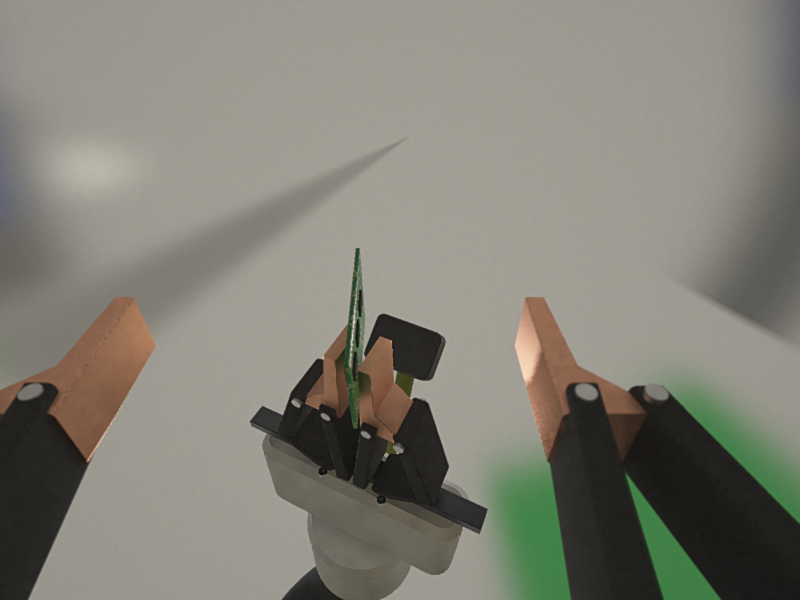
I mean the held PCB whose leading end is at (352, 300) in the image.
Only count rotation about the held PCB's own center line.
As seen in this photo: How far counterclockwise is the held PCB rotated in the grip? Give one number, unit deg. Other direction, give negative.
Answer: 24
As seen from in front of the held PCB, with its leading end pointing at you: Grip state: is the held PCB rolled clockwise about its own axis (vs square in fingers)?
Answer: no
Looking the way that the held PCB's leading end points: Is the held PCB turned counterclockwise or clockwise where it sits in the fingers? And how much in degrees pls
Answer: clockwise, 24°
